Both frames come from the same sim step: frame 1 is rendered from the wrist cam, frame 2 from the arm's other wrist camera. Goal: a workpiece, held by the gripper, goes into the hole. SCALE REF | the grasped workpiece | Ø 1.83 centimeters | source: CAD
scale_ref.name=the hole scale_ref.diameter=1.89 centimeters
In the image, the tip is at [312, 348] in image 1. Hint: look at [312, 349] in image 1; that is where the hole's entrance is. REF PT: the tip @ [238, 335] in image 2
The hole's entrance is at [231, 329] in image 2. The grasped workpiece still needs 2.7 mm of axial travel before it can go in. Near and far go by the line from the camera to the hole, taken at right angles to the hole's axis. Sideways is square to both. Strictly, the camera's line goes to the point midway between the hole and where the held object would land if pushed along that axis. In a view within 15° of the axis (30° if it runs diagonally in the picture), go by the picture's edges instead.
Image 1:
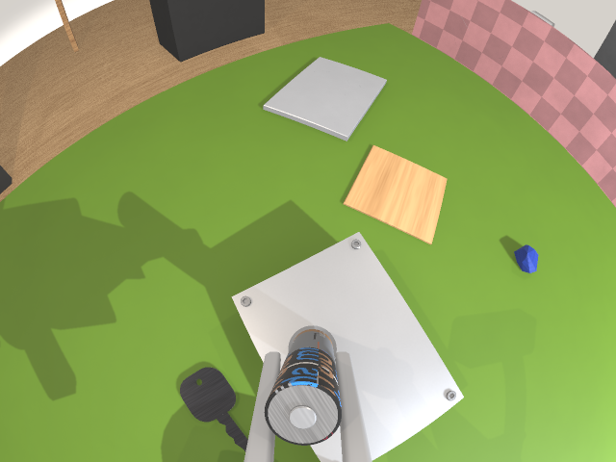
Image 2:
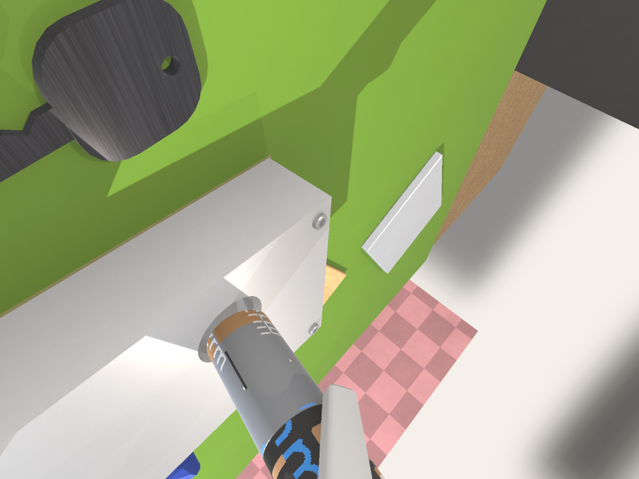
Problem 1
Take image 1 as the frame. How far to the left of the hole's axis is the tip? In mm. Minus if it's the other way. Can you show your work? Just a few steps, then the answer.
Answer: Tip at [312, 348], hole at [312, 349]
Gap along the axis ≈ 2.7 mm
Pushed straight in, it lands at [312, 348]
Its miss has a component of 0.0 px left
Scale that way ≈ 2.2 px/mm
Offset = 0.0 / 2.2 = 0.0 mm
=> 0.0
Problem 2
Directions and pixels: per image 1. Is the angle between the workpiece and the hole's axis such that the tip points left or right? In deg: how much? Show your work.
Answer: Tip at [312, 348]
50 mm back along its center line: [306, 392]
If it were straight, that would be at [311, 339]
The difference has a component of 5.9 px left
At about 3.57 px/mm, that's 5.9 / 3.57 = 1.7 mm
Its rear end leans asin(1.7 / 50) = 2° that way, so its tip points right
=> 2° right
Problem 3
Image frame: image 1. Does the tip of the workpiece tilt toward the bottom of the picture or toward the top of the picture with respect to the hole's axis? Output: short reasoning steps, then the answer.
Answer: Tip at [312, 348]
50 mm back along its center line: [306, 392]
If it were straight, that would be at [311, 339]
The difference has a component of 52.5 px toward the bottom of the picture
At about 3.45 px/mm, that's 52.5 / 3.45 = 15.2 mm
Its rear end leans asin(15.2 / 50) = 18° that way, so its tip points toward the top of the picture
=> Up
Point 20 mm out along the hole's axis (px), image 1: [312, 346]
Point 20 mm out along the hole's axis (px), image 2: [283, 377]
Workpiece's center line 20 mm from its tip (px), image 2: [273, 391]
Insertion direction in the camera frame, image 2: [-0.75, -0.52, 0.42]
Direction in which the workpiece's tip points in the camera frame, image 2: [-0.55, -0.51, 0.66]
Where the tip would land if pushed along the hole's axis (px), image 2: [232, 329]
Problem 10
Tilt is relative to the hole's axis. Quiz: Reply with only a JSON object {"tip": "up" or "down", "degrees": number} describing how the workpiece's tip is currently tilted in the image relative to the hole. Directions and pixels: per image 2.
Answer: {"tip": "up", "degrees": 11}
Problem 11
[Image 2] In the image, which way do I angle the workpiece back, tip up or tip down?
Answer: Tip down
